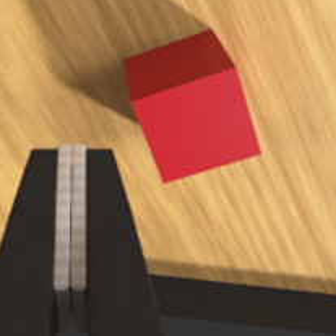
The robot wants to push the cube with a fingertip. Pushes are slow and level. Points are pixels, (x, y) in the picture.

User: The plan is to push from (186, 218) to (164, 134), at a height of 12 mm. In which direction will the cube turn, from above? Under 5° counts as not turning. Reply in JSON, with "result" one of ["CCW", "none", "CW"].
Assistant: {"result": "CW"}
